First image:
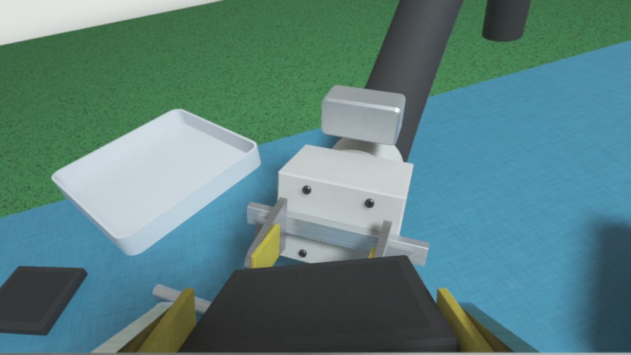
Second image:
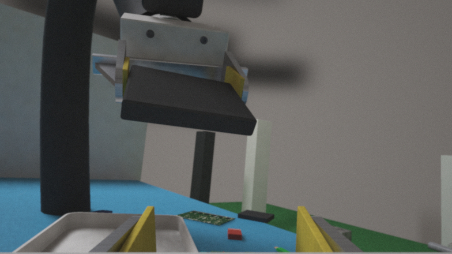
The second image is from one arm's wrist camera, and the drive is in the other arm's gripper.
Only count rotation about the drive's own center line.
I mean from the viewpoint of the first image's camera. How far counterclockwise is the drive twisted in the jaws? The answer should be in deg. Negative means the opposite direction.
+6.1

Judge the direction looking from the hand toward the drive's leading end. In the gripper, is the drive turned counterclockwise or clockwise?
counterclockwise

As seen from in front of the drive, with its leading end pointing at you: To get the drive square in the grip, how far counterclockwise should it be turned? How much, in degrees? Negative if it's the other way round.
+6.1
